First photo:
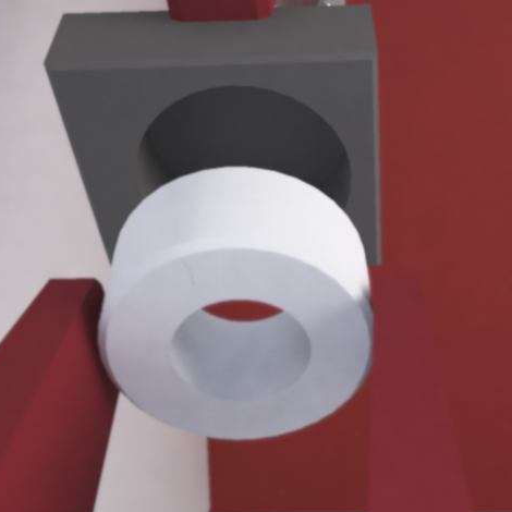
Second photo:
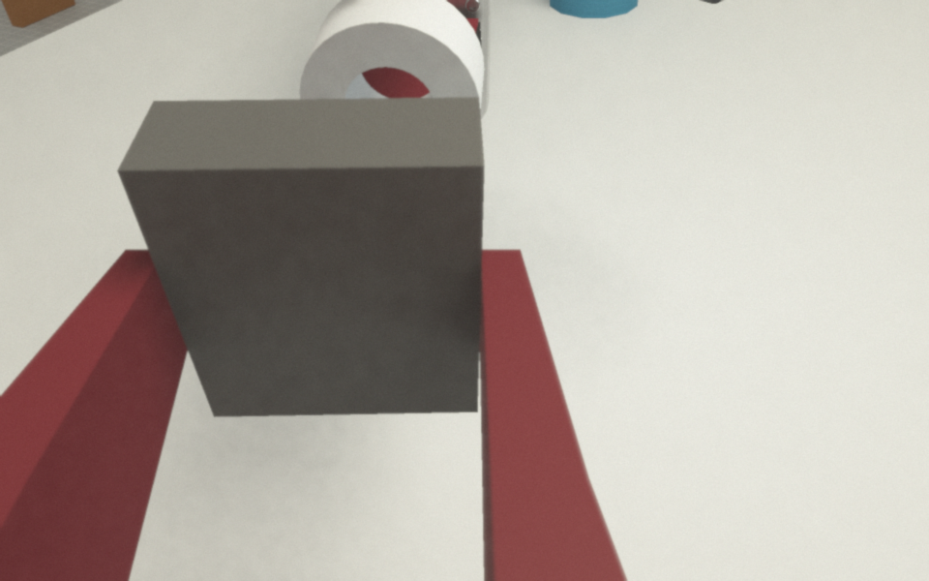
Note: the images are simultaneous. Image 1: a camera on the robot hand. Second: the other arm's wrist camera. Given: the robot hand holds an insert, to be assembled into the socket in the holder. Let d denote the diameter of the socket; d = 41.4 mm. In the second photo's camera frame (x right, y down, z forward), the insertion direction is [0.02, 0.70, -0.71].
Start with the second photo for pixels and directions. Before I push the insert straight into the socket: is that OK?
No. Tilt the insert's rear end 5° to the left and 3° further from the camera, pivoting on its leading end. Move the insert 7.9 mm to the left and 3.4 mm further from the camera. Then push it straight in.
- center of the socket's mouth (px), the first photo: (246, 180)
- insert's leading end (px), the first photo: (243, 275)
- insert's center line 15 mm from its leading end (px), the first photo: (242, 337)
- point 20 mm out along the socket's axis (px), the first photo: (242, 246)
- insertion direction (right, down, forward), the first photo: [-0.11, -0.72, 0.69]
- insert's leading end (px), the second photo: (389, 108)
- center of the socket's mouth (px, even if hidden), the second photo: (335, 225)
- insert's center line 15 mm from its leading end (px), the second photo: (398, 71)
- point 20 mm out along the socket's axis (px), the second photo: (345, 161)
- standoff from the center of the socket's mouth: 36.9 mm
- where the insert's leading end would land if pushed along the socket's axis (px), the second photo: (380, 216)
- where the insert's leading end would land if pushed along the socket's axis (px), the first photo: (250, 143)

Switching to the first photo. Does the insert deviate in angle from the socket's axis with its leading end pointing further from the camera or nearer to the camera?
further
